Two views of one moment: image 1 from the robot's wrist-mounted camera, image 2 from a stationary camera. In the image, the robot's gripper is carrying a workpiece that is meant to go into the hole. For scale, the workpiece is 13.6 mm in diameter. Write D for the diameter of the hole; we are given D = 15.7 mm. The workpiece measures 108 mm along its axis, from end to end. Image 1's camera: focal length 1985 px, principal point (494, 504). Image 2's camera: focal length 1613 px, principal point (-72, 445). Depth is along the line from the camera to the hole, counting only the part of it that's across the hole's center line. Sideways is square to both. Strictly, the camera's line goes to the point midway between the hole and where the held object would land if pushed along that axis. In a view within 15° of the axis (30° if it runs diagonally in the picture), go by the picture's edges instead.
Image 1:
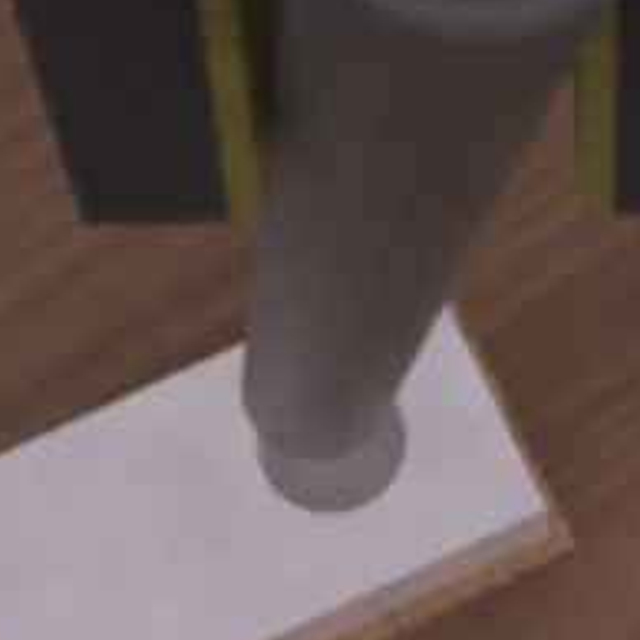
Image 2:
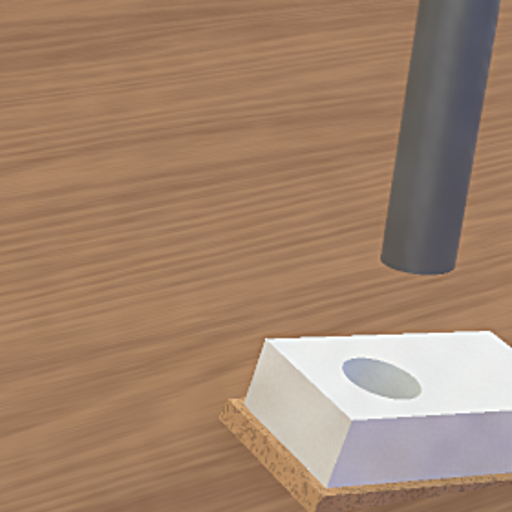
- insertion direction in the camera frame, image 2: [-0.19, 0.83, 0.52]
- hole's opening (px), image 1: (331, 439)
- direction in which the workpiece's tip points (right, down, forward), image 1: [-0.15, 0.13, 0.98]
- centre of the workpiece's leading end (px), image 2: (417, 262)
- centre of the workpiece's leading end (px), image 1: (315, 388)
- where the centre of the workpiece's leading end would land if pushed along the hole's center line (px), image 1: (342, 452)
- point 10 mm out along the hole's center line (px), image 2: (399, 333)
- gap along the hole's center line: 24 mm

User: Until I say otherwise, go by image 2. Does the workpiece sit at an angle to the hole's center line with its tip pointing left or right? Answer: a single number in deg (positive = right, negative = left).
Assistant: 11.1

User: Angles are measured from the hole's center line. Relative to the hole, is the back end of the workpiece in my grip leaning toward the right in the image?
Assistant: No
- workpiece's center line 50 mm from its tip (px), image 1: (359, 249)
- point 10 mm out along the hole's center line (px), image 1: (320, 414)
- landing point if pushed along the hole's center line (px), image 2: (374, 373)
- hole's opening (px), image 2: (381, 378)

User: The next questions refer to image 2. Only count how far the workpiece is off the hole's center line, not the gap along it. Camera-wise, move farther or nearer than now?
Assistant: Nearer

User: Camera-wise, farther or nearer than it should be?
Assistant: Farther

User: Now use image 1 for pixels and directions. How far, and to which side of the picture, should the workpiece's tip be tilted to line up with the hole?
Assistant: 7.2° to the right

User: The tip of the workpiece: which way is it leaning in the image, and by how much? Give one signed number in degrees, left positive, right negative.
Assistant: 7.2°

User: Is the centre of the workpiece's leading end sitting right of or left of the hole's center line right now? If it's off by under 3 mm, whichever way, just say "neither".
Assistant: neither
